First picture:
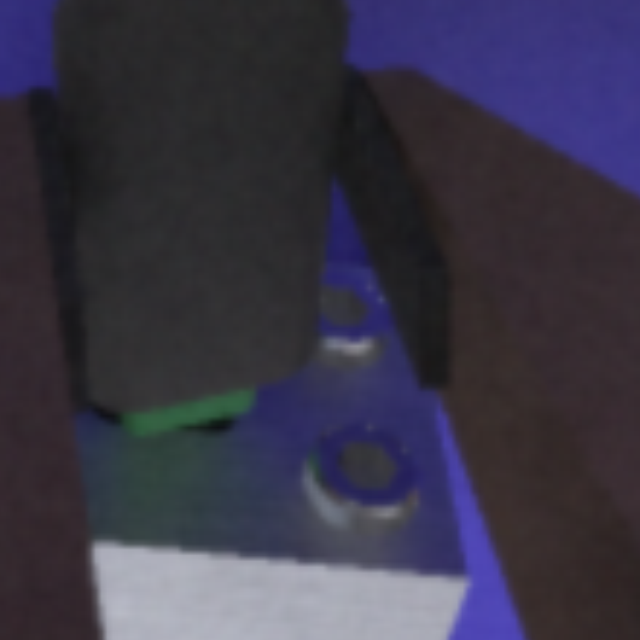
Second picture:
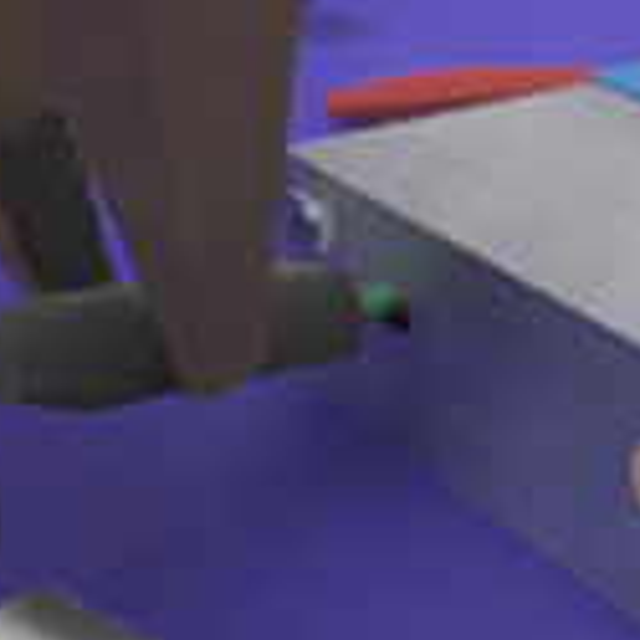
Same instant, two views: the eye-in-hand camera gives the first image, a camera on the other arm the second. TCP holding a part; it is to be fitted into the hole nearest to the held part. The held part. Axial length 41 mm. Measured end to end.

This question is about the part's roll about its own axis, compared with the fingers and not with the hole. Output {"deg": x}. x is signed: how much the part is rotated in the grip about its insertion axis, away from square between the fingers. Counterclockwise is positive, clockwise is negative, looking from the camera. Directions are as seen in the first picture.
{"deg": 10}

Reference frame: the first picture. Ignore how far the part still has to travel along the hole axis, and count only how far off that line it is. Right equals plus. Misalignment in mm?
1 mm

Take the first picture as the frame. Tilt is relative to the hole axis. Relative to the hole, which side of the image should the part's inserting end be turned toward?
Left

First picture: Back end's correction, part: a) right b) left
a

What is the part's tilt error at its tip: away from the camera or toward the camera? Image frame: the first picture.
The tip is off by 10° away from the camera.

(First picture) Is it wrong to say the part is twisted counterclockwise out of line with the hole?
No

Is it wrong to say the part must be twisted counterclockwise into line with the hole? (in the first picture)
Yes
